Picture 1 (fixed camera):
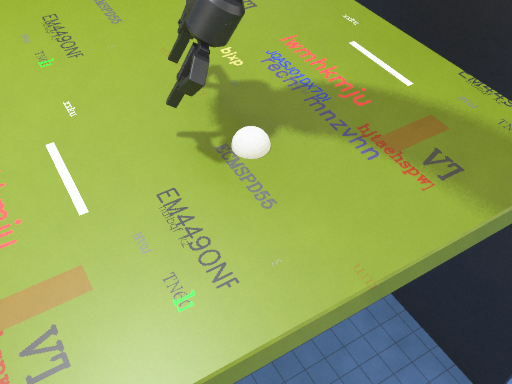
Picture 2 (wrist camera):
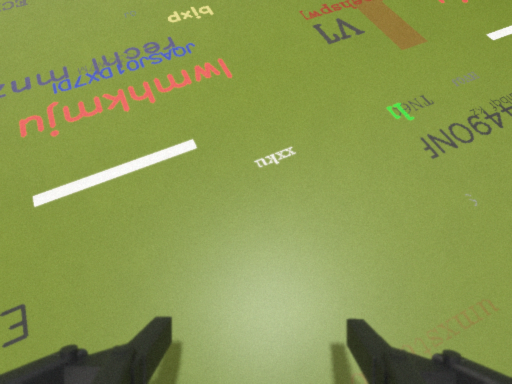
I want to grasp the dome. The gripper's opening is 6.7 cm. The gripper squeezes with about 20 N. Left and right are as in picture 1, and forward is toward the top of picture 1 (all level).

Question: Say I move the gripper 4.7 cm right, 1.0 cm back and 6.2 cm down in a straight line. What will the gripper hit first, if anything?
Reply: The table
